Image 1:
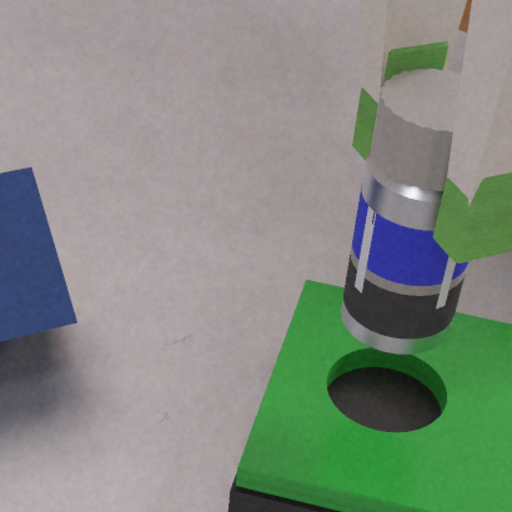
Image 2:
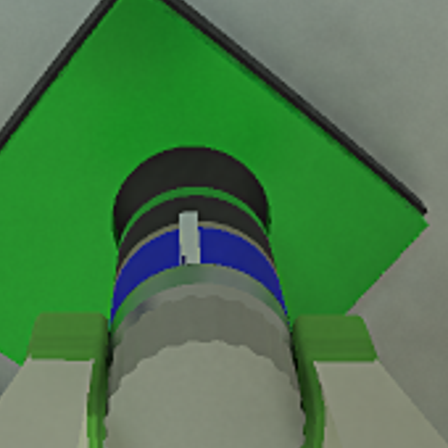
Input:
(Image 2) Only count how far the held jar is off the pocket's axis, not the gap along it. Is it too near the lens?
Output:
Yes
